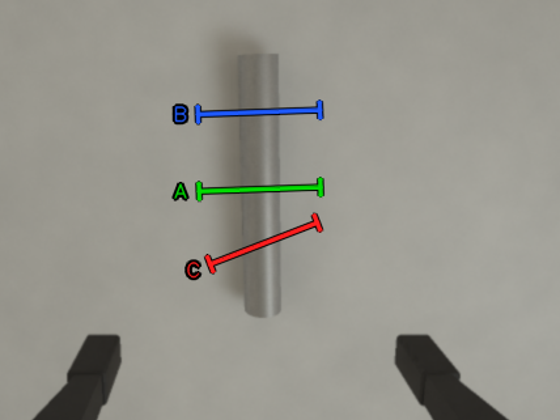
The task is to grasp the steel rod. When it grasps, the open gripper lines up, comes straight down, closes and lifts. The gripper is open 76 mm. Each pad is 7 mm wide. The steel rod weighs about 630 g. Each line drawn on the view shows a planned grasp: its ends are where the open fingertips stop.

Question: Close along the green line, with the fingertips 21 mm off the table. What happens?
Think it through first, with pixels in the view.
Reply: Open fingertips: (199, 191) and (320, 187)
Way in: clear.
The fingers overlap it by 4 mm from their tips.
They meet a corner or a slope.
That's too steep for friction to hold.
Answer: It slips out of the fingers as they lift.
